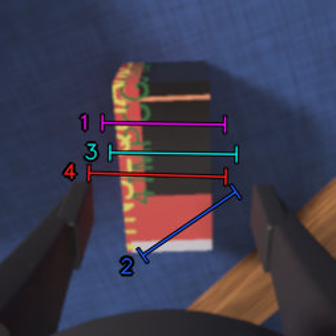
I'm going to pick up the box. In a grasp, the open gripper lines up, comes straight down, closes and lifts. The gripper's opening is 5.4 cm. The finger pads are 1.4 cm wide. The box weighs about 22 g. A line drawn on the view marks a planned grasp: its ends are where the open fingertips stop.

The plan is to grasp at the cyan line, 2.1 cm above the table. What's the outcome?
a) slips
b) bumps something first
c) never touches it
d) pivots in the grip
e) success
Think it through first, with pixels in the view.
Open fingertips: [110, 152] and [236, 154]
Way in: clear.
The fingers overlap it by 1.0 cm from their tips.
Width at the pads: 3.6 cm
Once gripped, the pads press on it head-on.
Weight: about 22 g
Center of mass: [166, 155], 0.4 cm horizontally from the middle of where it's gripped
The pads can hold that.
Answer: e
